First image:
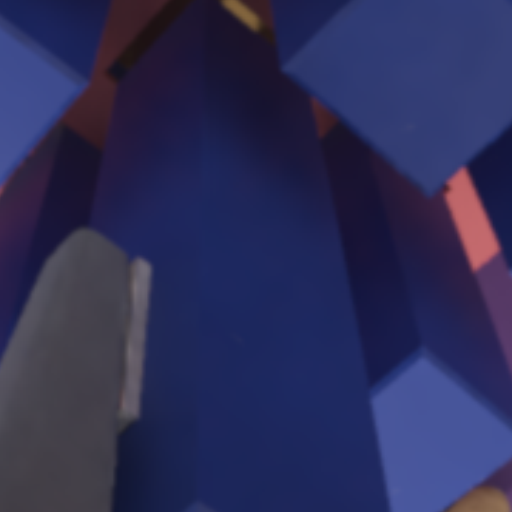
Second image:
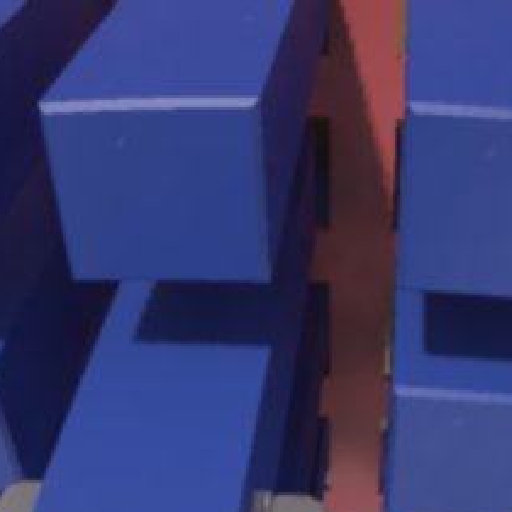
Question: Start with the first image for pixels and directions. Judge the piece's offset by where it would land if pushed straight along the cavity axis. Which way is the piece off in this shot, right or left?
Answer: It's off to the right.
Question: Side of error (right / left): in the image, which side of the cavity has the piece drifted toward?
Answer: Right
